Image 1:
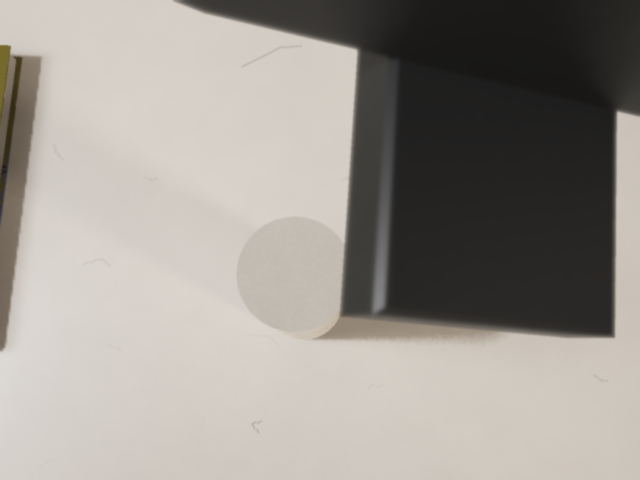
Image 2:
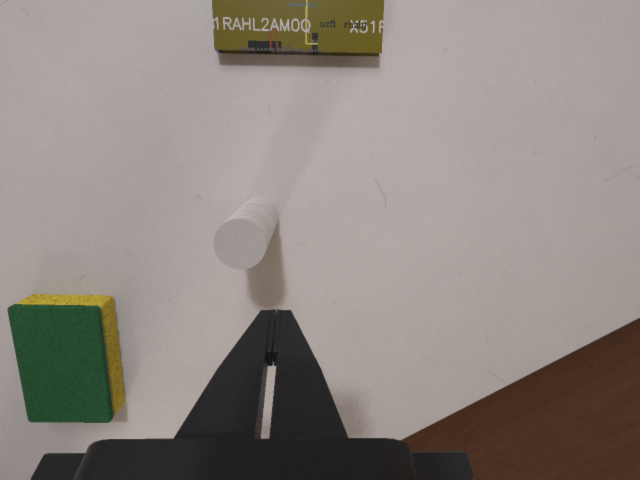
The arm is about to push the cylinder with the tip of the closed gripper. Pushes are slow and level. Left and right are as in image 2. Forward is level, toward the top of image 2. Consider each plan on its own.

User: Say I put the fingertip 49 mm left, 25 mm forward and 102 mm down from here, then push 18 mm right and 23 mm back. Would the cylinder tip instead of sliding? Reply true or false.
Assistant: true

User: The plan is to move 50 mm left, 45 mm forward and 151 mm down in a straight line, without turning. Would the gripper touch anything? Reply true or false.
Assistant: true

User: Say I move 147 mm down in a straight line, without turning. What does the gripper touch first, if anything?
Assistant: The cylinder
